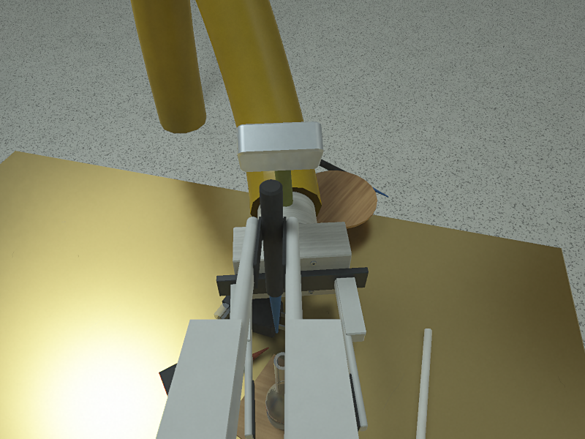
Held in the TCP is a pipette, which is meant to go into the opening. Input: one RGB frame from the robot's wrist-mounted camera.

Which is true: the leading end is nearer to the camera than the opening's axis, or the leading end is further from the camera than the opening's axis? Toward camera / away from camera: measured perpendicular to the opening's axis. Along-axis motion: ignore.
Further

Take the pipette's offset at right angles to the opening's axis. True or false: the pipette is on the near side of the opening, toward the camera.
False

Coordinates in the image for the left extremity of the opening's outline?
(276, 361)

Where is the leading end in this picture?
(276, 332)

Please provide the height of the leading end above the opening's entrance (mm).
37 mm

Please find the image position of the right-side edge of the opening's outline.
(288, 360)

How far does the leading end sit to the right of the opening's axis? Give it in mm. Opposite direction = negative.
-3

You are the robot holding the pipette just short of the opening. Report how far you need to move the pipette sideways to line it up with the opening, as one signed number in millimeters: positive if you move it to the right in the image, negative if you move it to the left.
+3 mm

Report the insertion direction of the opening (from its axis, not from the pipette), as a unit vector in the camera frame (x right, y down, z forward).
[0.01, 0.69, 0.73]

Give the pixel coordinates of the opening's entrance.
(282, 360)

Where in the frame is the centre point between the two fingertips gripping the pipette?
(272, 227)

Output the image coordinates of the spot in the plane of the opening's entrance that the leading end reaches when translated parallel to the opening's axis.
(278, 359)

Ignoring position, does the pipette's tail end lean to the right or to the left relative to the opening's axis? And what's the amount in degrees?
Right, 0.6 deg

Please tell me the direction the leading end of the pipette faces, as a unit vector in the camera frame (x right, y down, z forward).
[0.00, 0.69, 0.73]
